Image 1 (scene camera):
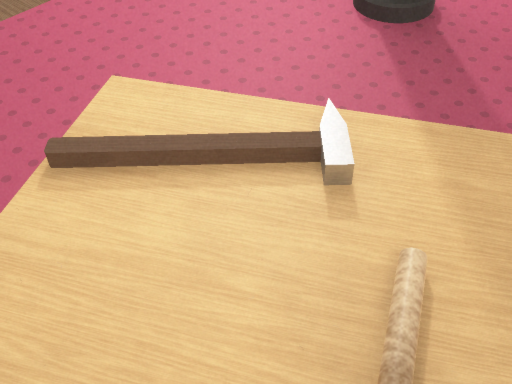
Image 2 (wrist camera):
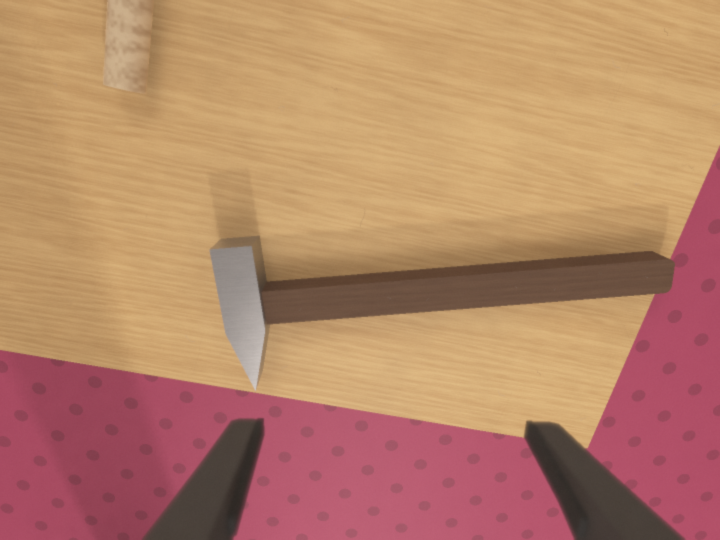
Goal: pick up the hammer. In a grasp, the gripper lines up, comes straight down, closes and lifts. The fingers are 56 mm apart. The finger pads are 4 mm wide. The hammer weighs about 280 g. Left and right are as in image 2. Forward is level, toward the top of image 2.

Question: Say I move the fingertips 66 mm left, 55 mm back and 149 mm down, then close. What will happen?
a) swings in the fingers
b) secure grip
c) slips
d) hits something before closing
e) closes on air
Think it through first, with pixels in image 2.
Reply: Open fingertips: (200, 338) and (301, 340)
Their height above the table: 14 mm
Way in: clear.
The fingers overlap it by 7 mm from their tips.
Width at the pads: 17 mm
Once gripped, the pads press on it about 15° from head-on.
Weight: about 280 g
Center of mass: (278, 299), 28 mm horizontally from the middle of where it's gripped
The pads can hold that.
Answer: b
